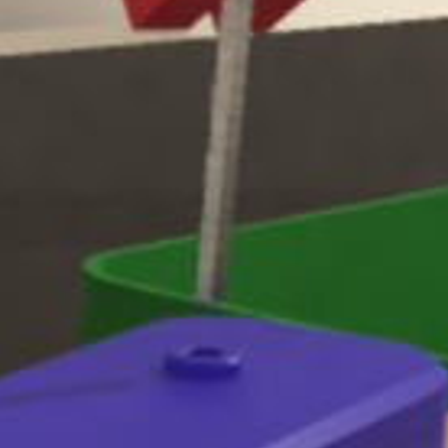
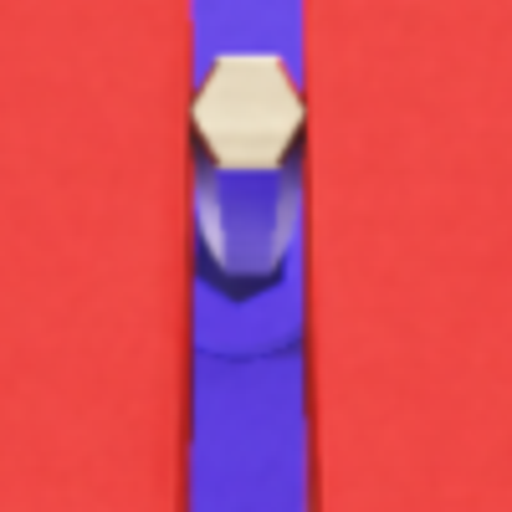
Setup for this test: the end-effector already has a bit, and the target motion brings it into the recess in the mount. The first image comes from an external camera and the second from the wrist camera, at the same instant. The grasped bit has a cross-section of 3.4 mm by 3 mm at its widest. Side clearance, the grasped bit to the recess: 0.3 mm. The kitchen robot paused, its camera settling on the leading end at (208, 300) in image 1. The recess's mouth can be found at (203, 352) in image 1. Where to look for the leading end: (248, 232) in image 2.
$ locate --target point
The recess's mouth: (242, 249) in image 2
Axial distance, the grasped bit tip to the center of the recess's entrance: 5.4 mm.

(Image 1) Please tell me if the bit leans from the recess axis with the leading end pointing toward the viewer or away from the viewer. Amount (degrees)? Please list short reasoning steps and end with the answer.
If it were straight, the bit would be seen about 77° from end-on
It's seen about 80° from end-on
Its back end leans 80 - 77 = 3° away from the viewer, so its leading end points toward the viewer
Final answer: 3° toward
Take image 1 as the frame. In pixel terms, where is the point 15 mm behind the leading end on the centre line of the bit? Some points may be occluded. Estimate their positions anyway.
(222, 152)
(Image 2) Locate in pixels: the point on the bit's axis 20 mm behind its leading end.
(248, 190)
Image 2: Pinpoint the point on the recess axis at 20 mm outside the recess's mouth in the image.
(266, 198)
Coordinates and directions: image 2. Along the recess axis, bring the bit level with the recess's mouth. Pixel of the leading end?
(242, 245)
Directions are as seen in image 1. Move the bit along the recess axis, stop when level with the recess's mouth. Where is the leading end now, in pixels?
(204, 352)
